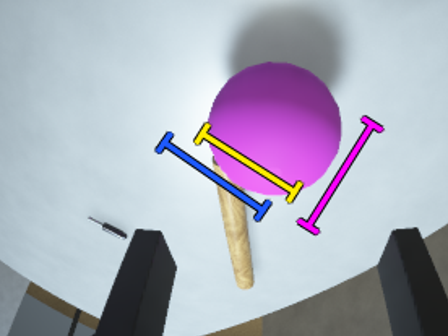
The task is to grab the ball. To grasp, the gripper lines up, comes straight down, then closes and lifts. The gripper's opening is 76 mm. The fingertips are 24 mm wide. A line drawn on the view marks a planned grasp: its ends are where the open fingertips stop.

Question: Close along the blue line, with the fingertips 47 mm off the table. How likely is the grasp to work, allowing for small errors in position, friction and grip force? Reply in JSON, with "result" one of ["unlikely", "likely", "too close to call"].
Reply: {"result": "unlikely"}
